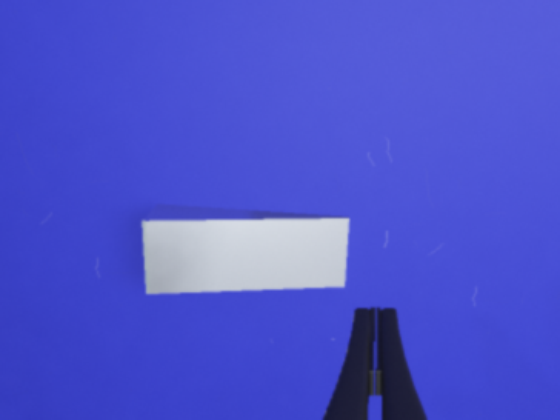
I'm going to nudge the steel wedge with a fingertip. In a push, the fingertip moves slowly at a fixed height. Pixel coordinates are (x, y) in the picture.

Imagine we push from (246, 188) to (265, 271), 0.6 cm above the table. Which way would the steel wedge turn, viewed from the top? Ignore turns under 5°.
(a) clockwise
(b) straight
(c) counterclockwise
a
